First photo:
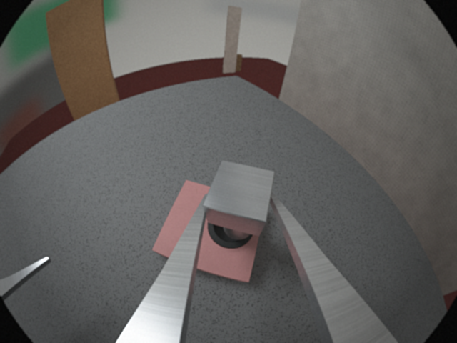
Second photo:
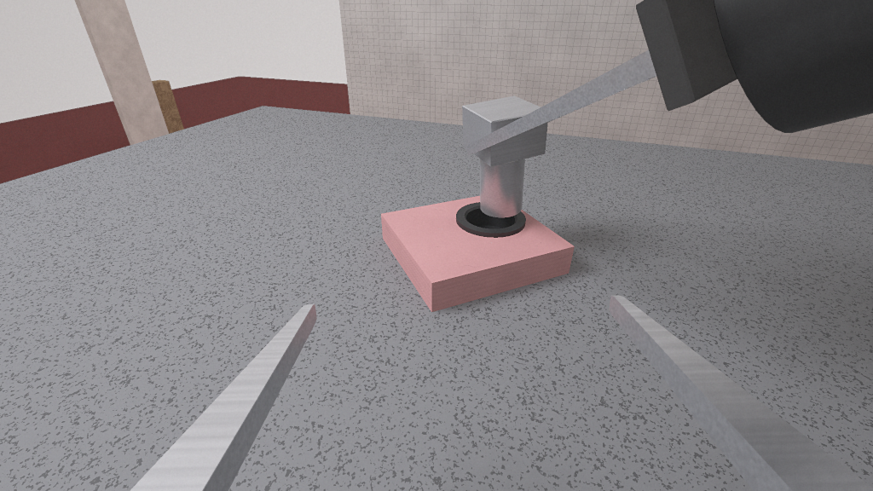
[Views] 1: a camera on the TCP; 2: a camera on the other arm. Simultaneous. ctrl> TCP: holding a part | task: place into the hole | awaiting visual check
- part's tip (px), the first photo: (238, 225)
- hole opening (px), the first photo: (231, 225)
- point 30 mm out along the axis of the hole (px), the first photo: (235, 209)
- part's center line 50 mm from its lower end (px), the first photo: (241, 193)
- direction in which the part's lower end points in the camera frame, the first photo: [0.02, 0.63, 0.77]
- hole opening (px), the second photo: (490, 216)
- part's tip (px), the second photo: (501, 206)
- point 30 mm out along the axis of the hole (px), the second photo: (494, 166)
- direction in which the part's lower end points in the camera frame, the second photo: [0.06, 0.82, 0.57]
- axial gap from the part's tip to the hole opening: 5.4 mm
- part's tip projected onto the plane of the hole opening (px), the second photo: (500, 215)
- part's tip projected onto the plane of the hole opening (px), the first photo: (237, 228)

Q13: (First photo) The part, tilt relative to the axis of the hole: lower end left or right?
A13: right

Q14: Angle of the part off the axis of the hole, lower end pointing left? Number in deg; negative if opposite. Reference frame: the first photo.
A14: -5

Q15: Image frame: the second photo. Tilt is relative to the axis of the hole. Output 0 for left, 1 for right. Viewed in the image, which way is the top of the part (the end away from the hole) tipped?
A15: 0
